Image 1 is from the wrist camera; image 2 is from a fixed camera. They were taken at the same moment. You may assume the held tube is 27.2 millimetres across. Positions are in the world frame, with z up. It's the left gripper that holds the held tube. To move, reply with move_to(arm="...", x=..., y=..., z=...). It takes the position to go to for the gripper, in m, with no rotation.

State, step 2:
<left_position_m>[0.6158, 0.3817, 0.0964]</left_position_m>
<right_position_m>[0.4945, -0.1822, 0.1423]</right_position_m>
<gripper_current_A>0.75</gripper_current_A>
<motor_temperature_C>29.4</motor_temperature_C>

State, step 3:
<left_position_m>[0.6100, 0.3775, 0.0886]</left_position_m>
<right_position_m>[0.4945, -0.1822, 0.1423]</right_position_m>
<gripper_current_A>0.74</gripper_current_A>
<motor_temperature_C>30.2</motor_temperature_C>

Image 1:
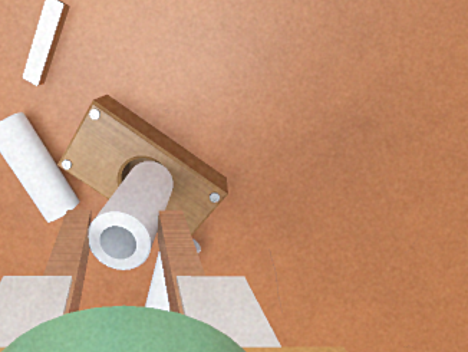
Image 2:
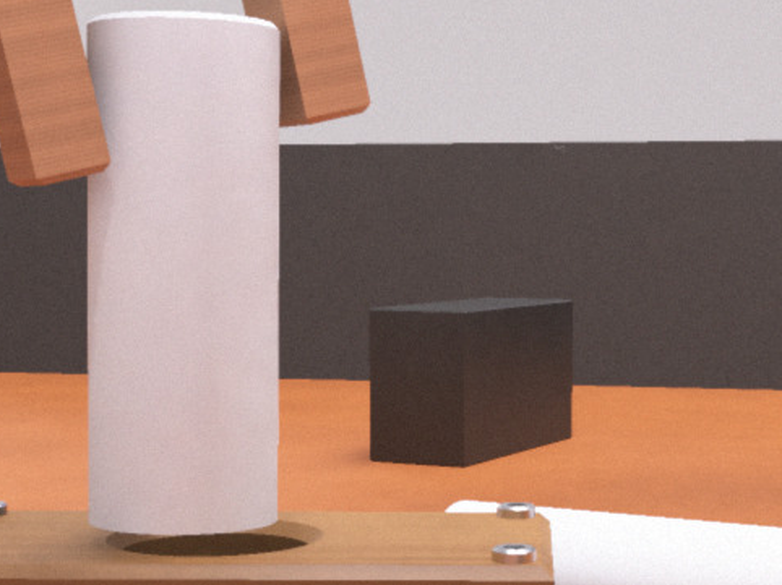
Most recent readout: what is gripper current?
0.74 A
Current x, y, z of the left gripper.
[0.6100, 0.3775, 0.0886]
